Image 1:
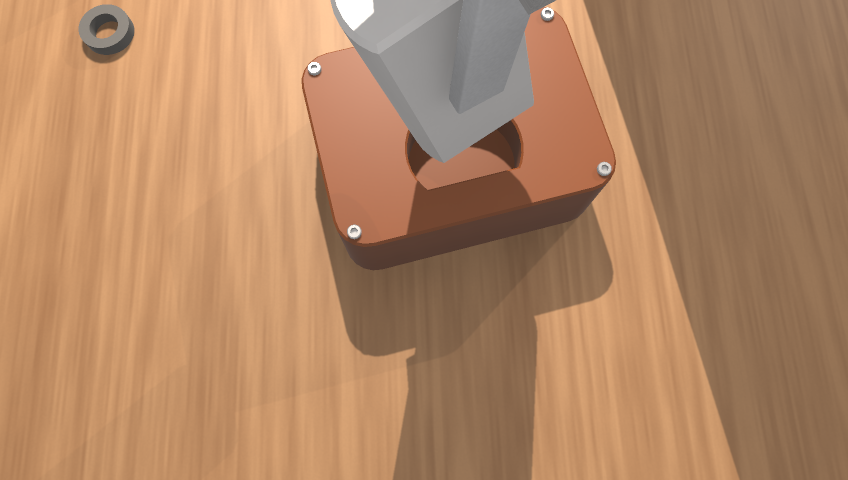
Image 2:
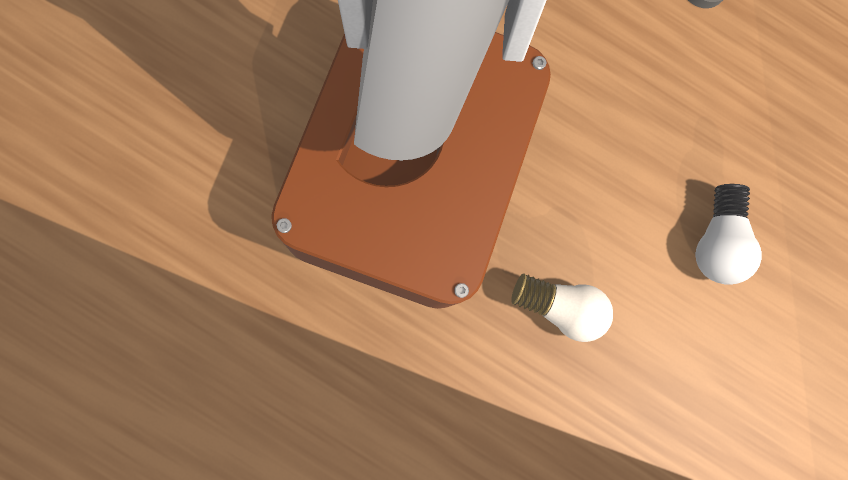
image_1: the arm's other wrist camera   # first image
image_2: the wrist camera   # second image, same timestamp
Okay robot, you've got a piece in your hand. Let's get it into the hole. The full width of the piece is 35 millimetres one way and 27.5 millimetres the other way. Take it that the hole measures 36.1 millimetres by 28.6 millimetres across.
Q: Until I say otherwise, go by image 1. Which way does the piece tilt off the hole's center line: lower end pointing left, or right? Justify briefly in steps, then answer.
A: Lower end at [470, 108]
30 mm back along its center line: [449, 53]
If it were straight, that would be at [480, 46]
The difference has a component of 29.0 px left
At about 4.33 px/mm, that's 29.0 / 4.33 = 6.7 mm
Its back end leans asin(6.7 / 30) = 13° that way, so its lower end points right
Answer: Right
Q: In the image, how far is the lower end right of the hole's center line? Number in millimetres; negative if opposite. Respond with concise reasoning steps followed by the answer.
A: Lower end at [470, 108], hole at [464, 147]
Gap along the axis ≈ 22.3 mm
Pushed straight in, it lands at [465, 142]
Its miss has a component of 0.1 px right
Scale that way ≈ 3.18 px/mm
Offset = 0.1 / 3.18 = 0.0 mm
Answer: 0.0
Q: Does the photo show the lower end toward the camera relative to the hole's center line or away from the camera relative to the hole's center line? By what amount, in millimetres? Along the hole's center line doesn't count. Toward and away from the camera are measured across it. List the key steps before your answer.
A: Image 1: lower end at [470, 108], hole at [464, 147]
Image 2: lower end at [393, 106], hole at [386, 129]
Let g be the gap along the axis, d the offset away from image 1's camera, and s the offset to the right in image 1
s ≈ 0.0 mm
In image 1 it looks 10.8 mm out along the axis: 0.41 g + 0.91 d = 10.8
In image 2 it looks 6.4 mm out along the axis: 0.33 g - 0.58 d - 0.75 s = 6.4
Solving: g = 22.5 mm, d = 1.7 mm
Answer: Away, 1.7 mm
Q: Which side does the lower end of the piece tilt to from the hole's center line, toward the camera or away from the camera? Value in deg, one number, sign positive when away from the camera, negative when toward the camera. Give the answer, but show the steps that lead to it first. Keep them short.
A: Lower end at [470, 108]
30 mm back along its center line: [449, 53]
If it were straight, that would be at [480, 46]
The difference has a component of 9.6 px toward the camera
At about 3.82 px/mm, that's 9.6 / 3.82 = 2.5 mm
Its back end leans asin(2.5 / 30) = 5° that way, so its lower end points away from the camera
Answer: 5
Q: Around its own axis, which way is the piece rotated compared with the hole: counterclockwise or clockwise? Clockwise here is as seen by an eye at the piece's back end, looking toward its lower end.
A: Counterclockwise
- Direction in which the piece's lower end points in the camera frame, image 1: [0.24, 0.20, 0.95]
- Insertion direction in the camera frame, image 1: [0.01, 0.26, 0.97]
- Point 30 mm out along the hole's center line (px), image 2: [390, 91]
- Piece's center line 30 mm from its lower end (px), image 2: [412, 33]
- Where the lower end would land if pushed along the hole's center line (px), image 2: [390, 133]
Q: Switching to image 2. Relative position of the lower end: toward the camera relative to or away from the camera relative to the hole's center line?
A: Toward
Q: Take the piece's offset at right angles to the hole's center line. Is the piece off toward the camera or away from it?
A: toward
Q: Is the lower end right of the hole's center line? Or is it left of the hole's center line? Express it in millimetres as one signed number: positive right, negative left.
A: 1.4
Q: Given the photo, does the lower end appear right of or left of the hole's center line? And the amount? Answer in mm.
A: Right, 1.4 mm
